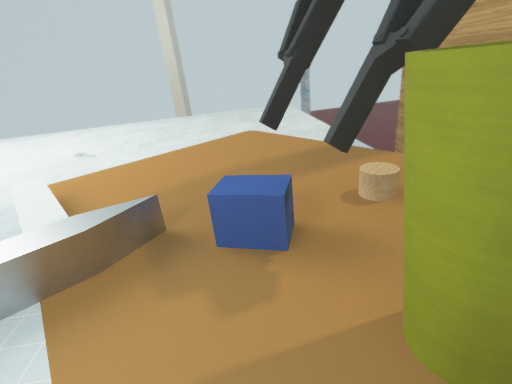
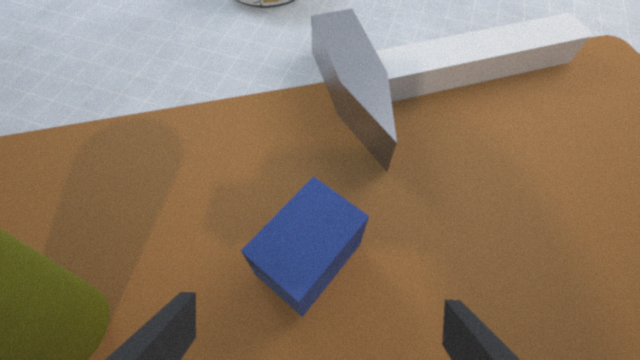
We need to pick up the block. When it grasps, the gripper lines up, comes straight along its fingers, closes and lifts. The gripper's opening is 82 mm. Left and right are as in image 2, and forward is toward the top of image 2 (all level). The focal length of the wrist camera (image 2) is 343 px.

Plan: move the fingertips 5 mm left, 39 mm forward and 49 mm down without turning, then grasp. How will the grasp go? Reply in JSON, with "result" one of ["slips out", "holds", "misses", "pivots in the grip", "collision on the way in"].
{"result": "holds"}

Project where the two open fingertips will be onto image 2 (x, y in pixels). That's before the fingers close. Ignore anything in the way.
(228, 250) and (388, 255)

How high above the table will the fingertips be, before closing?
16 mm

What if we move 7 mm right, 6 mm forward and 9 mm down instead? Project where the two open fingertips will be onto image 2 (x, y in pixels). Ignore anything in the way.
(225, 301) and (451, 307)

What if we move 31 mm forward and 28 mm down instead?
(227, 252) and (411, 257)

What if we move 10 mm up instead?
(185, 311) and (454, 319)

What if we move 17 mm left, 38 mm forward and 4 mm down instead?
(175, 214) and (380, 220)

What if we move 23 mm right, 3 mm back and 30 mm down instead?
(275, 334) and (479, 340)

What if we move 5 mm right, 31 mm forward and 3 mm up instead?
(220, 225) and (443, 231)
